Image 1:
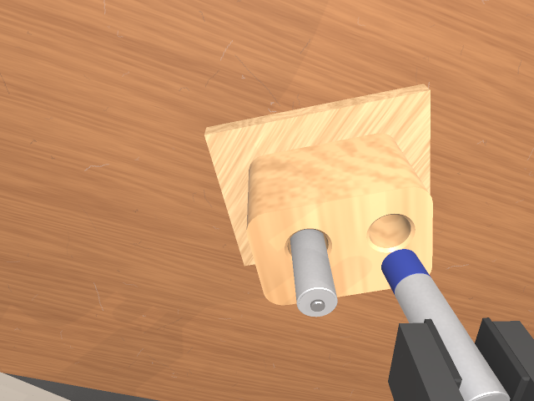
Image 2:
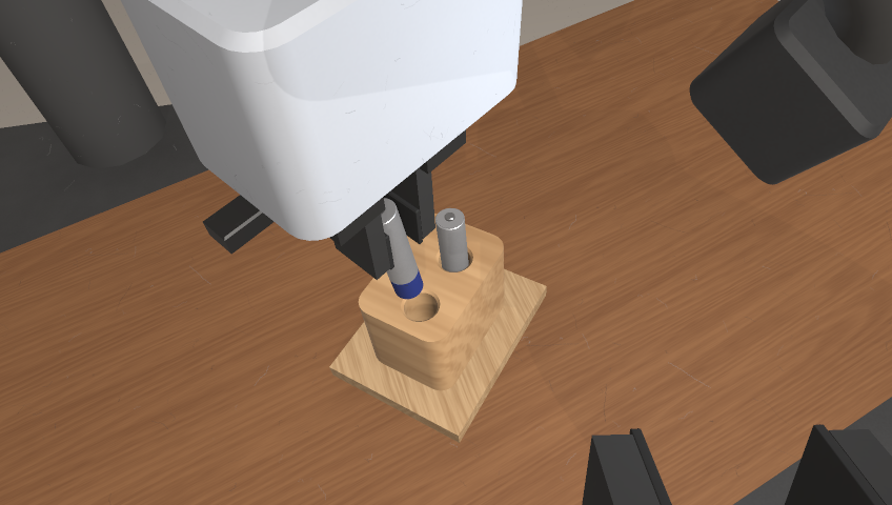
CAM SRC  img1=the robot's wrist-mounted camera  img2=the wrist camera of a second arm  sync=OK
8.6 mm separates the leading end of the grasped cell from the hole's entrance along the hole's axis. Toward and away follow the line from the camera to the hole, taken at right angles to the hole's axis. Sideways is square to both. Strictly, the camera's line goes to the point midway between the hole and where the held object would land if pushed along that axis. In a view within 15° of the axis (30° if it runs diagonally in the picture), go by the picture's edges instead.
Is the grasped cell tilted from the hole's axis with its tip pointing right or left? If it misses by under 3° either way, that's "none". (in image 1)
Left
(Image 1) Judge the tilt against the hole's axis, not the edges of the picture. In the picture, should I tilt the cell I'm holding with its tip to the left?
No
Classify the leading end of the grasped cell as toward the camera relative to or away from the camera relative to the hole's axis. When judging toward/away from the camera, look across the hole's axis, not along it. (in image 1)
Away
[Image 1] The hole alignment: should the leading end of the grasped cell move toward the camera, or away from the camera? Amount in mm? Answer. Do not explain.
3.6 mm toward
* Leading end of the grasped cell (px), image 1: (398, 262)
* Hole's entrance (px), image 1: (390, 233)
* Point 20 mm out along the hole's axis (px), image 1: (411, 281)
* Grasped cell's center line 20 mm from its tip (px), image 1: (430, 316)
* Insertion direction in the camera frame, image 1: [-0.02, -0.54, 0.84]
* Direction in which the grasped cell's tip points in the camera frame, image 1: [-0.13, -0.53, 0.84]
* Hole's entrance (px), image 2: (420, 305)
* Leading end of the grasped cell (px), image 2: (408, 286)
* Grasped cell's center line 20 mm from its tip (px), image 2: (396, 255)
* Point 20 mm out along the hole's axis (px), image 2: (413, 271)
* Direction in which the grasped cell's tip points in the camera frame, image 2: [0.15, 0.56, 0.81]
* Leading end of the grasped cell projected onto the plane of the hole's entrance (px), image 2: (412, 300)
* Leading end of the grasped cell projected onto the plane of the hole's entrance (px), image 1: (390, 243)
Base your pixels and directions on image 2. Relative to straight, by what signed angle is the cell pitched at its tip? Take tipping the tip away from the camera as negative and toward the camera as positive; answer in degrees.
-4°
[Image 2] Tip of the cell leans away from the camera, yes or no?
Yes
